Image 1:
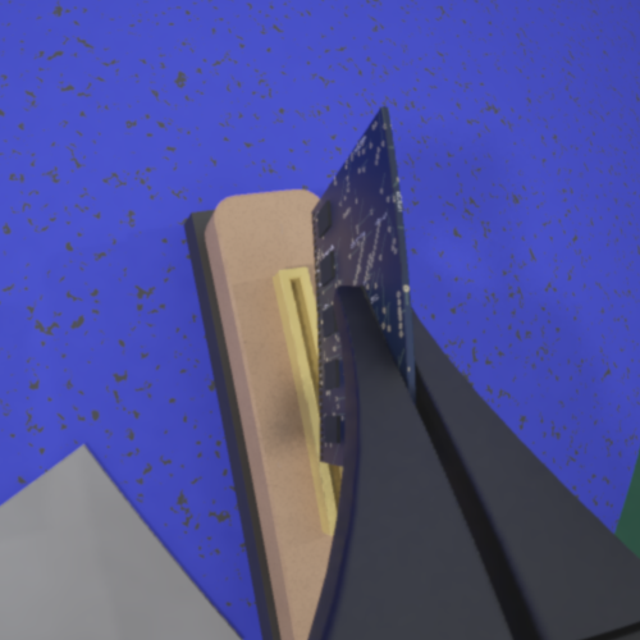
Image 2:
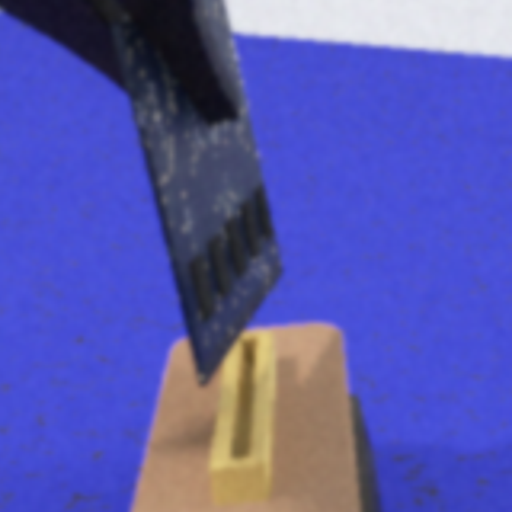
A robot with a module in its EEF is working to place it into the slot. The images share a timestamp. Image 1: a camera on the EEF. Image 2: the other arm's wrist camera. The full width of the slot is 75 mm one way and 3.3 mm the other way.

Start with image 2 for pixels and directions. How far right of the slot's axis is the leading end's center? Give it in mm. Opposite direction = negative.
1.8
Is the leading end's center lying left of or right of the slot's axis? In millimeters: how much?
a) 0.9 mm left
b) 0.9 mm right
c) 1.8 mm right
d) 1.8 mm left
c
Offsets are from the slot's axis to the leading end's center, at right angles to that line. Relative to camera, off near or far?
Far
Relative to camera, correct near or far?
Near
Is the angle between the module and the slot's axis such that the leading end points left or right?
Right
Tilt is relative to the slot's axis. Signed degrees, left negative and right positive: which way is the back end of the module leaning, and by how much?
-6°
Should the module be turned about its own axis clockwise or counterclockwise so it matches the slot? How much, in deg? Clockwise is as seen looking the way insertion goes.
11° counterclockwise
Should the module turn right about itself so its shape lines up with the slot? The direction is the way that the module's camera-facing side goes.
Yes
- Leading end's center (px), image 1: [319, 332]
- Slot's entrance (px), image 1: [321, 400]
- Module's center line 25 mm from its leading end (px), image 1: [345, 317]
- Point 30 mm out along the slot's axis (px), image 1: [365, 391]
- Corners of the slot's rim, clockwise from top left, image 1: [290, 278], [300, 277], [349, 521], [339, 523]
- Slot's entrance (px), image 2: [244, 390]
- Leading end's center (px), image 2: [246, 324]
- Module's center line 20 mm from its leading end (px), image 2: [223, 225]
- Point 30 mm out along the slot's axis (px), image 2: [226, 232]
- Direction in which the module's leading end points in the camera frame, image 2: [0.20, 0.90, 0.38]
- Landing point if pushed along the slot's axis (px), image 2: [250, 360]
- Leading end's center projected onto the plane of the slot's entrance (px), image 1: [310, 337]
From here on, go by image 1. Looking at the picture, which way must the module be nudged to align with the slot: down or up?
Down
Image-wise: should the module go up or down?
Down
